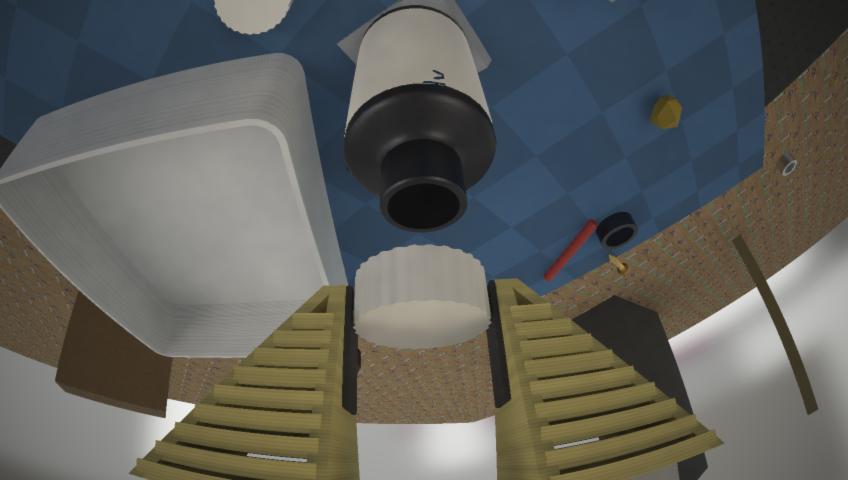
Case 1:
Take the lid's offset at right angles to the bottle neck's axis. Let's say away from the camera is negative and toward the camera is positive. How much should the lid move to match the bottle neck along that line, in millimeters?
-0.6 mm

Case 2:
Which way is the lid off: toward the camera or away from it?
Toward the camera, 0.6 mm.

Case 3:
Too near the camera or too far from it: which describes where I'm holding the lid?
Too near the camera.

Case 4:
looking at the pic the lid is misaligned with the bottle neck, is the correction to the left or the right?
to the right

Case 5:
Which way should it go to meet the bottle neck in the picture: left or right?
Right
